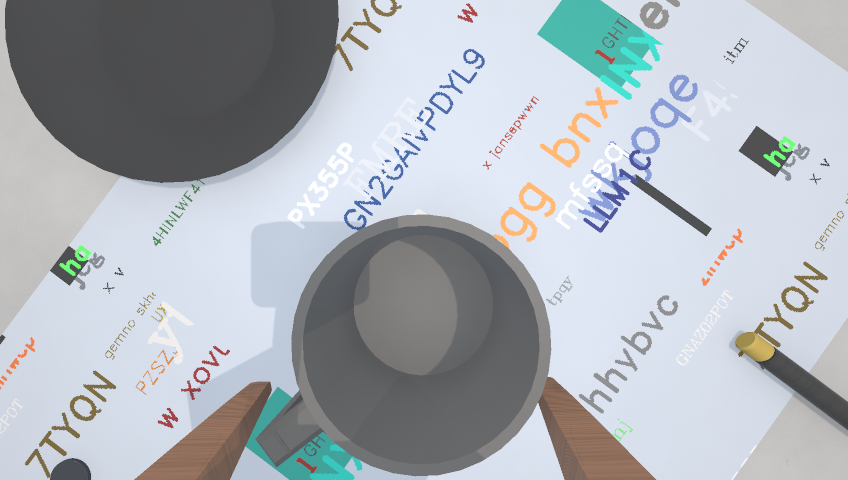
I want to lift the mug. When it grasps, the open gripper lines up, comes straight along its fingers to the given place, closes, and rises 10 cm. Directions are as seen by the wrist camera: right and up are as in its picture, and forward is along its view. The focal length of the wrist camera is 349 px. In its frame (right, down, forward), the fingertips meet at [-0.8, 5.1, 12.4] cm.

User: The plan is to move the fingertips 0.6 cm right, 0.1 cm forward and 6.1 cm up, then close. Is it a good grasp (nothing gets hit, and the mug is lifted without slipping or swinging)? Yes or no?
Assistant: No

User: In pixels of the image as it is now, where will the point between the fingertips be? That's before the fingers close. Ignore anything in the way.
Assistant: [417, 212]
